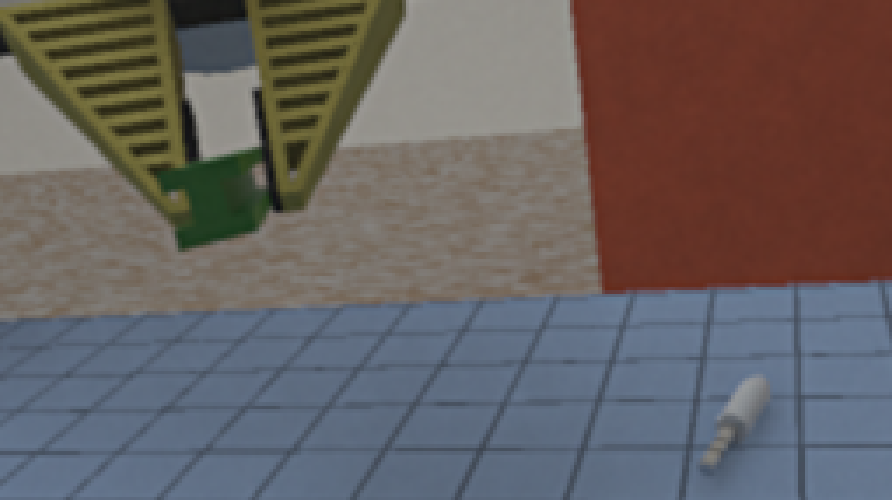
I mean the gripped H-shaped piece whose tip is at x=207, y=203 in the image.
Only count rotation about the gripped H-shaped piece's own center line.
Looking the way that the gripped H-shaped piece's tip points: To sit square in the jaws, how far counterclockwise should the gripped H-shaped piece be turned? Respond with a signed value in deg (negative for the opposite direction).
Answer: +4
